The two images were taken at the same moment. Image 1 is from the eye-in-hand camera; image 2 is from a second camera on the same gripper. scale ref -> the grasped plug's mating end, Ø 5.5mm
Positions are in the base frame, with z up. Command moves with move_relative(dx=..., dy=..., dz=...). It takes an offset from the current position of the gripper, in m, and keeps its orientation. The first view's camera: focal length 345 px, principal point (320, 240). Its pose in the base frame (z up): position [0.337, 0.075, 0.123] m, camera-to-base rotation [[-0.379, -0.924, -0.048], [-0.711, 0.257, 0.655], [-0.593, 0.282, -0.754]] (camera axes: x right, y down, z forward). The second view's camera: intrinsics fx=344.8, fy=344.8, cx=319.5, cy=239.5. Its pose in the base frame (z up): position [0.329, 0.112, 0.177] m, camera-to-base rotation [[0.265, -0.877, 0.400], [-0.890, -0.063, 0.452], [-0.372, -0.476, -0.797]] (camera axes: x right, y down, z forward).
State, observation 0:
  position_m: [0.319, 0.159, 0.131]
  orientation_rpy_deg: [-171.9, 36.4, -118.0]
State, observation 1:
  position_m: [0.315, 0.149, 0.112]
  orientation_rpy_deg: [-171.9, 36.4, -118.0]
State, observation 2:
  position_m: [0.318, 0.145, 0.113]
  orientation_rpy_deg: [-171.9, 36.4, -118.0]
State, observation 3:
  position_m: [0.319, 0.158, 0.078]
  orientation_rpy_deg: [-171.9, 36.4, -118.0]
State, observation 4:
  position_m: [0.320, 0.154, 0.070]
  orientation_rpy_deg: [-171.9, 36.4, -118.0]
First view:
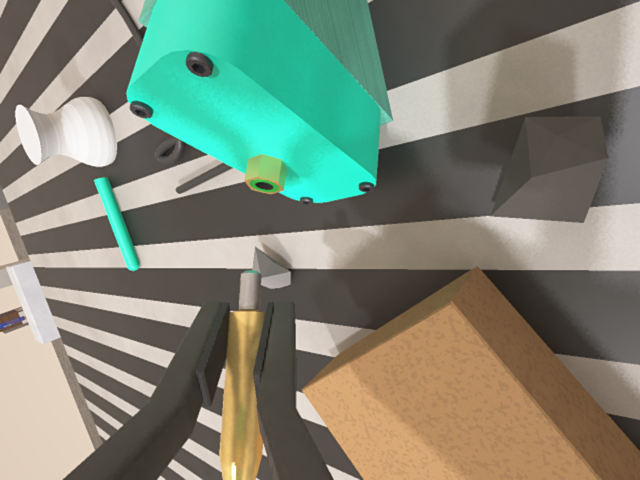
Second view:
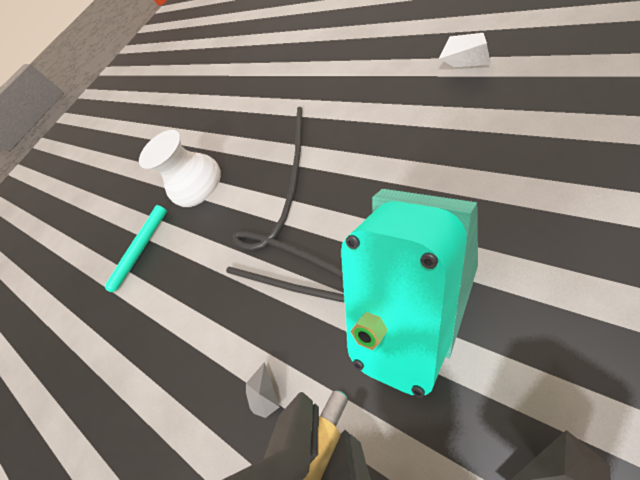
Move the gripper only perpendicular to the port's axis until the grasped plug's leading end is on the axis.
move_relative(dx=-0.001, dy=0.007, dz=-0.004)
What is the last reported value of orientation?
[-171.9, 36.4, -118.0]
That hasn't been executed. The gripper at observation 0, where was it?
[0.319, 0.159, 0.131]
